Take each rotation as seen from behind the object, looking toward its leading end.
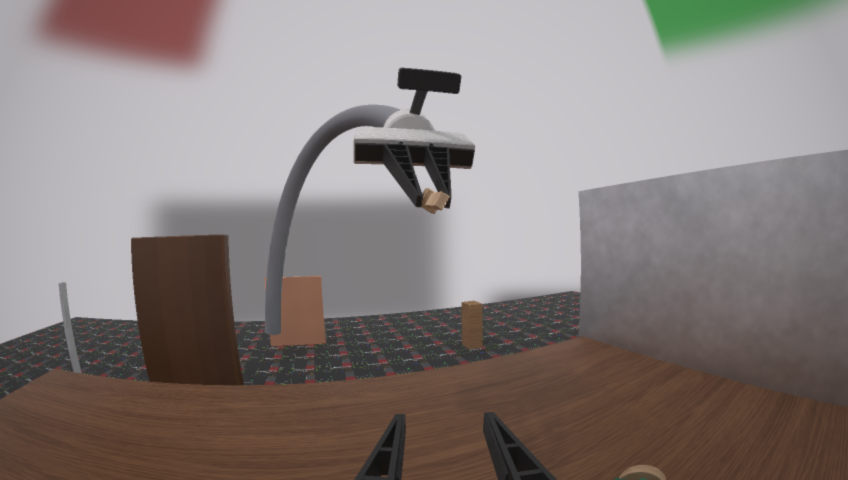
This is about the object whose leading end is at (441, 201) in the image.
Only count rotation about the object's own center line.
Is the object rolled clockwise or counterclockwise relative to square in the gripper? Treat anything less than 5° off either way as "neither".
counterclockwise
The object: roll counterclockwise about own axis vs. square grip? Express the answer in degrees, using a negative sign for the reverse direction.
29
